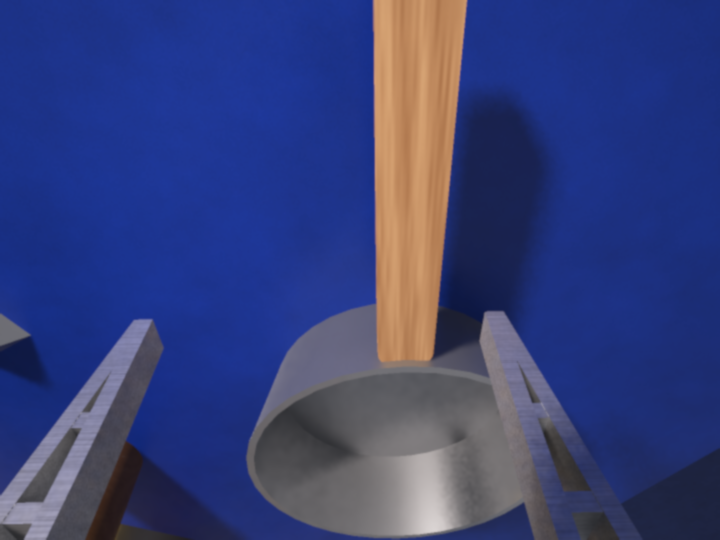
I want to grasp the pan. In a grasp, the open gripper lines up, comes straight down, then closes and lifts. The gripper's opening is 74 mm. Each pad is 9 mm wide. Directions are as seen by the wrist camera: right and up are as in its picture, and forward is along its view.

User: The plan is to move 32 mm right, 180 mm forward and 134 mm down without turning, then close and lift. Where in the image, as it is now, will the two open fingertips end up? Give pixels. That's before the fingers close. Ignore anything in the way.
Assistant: (336, 517) and (459, 514)

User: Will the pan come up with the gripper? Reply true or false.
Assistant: false

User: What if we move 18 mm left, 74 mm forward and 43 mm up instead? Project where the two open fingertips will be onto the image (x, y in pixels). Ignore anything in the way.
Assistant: (192, 195) and (386, 191)
